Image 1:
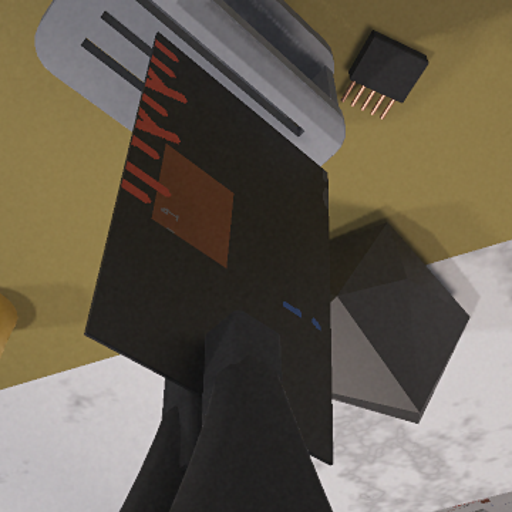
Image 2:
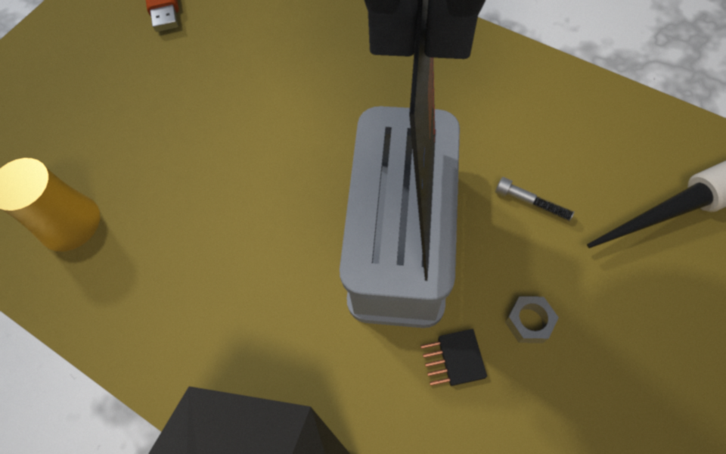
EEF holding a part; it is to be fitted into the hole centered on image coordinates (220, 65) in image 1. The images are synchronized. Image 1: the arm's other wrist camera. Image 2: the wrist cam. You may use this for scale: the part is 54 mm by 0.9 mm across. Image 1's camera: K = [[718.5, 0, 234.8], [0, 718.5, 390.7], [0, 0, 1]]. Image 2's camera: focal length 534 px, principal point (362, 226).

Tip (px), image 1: (248, 108)
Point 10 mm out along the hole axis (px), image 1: (219, 86)
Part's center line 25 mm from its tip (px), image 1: (242, 175)
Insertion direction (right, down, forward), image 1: [0.00, -0.78, 0.63]
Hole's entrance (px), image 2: (429, 194)
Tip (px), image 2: (430, 204)
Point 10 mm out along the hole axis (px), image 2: (431, 180)
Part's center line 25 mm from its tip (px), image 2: (428, 165)
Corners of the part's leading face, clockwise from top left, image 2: (432, 139), (435, 139), (427, 277), (425, 276)
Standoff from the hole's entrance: 9.6 mm
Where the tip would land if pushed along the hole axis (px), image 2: (428, 216)
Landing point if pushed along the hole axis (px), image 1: (248, 87)
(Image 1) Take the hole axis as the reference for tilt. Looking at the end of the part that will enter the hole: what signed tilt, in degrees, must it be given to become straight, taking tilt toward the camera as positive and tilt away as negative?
-4°
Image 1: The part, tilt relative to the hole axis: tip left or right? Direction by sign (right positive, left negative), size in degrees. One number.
4
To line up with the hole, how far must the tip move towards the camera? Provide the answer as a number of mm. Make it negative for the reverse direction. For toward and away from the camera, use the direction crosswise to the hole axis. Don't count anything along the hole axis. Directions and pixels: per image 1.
5.7
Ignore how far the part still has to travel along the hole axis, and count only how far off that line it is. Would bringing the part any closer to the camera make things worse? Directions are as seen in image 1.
No
